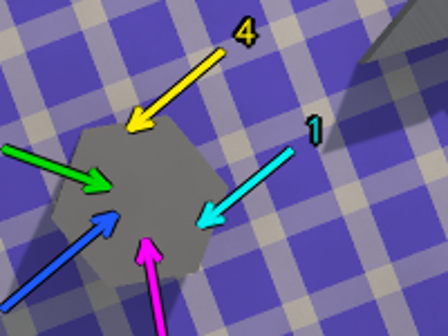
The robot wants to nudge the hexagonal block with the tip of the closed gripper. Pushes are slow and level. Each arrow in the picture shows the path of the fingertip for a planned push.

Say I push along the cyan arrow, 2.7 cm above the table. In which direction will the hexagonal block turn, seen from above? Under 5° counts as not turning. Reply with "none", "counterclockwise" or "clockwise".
clockwise
